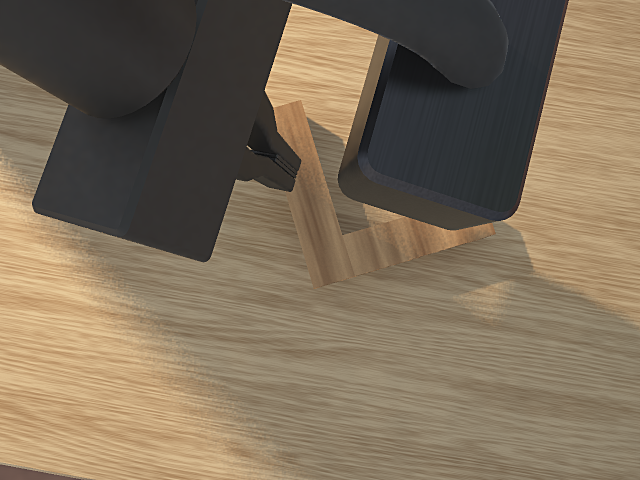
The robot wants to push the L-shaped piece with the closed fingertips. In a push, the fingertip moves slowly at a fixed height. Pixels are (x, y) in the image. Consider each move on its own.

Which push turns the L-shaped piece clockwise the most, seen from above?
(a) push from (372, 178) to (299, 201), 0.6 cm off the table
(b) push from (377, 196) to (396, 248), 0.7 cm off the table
(b)

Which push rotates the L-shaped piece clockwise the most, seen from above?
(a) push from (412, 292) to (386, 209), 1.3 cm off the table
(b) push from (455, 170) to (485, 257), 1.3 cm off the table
(b)

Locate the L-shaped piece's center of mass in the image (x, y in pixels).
(354, 213)

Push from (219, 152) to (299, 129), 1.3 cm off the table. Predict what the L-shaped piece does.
It slides, and turns clockwise by about 20° (seen from above).

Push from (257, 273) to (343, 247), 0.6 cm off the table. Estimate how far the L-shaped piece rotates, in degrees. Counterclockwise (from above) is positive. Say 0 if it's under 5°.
20

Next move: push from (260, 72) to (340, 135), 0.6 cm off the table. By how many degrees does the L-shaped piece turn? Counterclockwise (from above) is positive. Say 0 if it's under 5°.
-12
